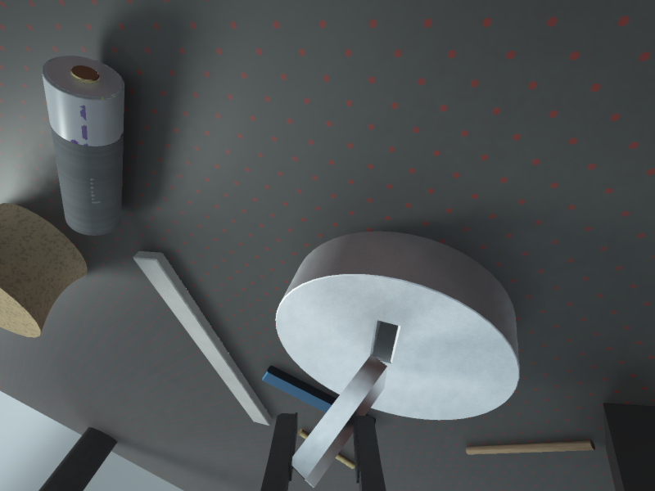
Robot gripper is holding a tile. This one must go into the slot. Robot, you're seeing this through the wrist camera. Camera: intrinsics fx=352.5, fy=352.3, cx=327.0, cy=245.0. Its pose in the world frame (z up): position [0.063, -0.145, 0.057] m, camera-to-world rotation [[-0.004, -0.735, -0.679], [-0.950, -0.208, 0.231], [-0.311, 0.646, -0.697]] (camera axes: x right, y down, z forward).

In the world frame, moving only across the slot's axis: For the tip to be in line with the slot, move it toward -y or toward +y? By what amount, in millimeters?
+y, 0.2 mm

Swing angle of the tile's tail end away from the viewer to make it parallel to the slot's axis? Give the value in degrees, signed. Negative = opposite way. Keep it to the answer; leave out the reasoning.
-10

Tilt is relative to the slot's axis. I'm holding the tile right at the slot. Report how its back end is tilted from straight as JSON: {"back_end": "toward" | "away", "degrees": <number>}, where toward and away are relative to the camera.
{"back_end": "away", "degrees": 10}

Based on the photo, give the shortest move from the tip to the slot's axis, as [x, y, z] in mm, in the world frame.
[8.3, 0.2, 0.0]

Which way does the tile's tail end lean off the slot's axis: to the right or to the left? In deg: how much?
Left, 22 deg

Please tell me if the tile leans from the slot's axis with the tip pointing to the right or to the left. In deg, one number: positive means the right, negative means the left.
22

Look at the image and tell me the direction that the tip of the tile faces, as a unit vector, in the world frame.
[0.15, -0.37, -0.91]

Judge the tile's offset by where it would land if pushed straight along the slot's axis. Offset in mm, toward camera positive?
-8.3 mm

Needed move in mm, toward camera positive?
8.3 mm
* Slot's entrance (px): (384, 343)
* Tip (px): (378, 371)
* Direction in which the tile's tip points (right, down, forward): [0.64, -0.63, 0.45]
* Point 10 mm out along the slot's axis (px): (378, 366)
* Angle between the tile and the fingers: 50 deg
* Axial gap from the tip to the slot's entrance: 7.3 mm
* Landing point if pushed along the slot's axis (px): (382, 355)
